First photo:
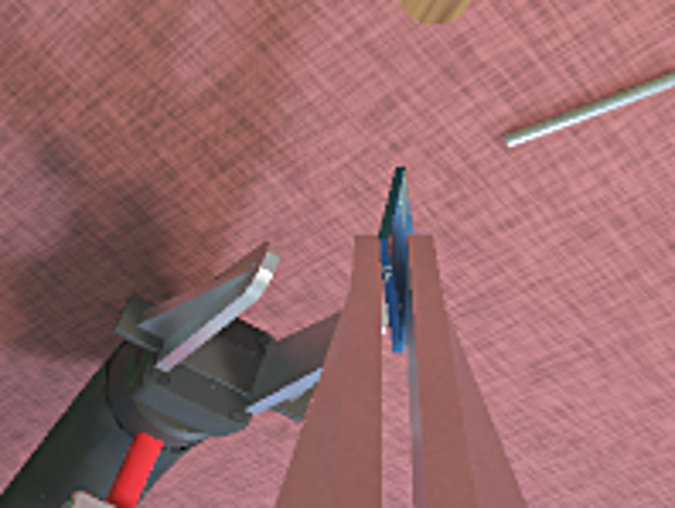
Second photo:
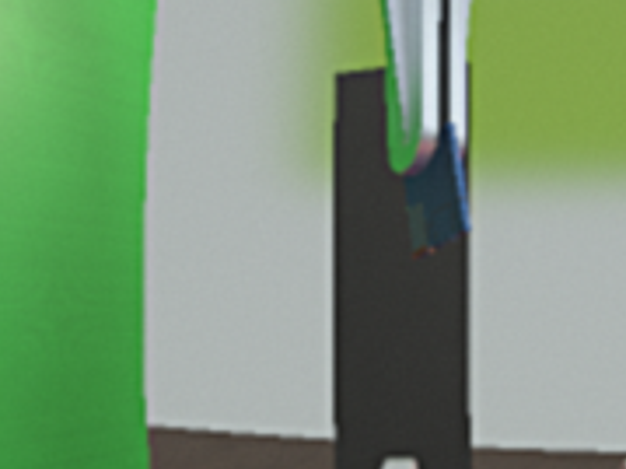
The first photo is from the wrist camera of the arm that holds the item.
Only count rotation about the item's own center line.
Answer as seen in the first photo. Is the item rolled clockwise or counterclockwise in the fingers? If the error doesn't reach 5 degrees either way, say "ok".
counterclockwise
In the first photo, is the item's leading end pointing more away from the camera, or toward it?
away
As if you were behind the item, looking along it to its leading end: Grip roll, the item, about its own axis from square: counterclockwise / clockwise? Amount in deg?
6.9 degrees counterclockwise
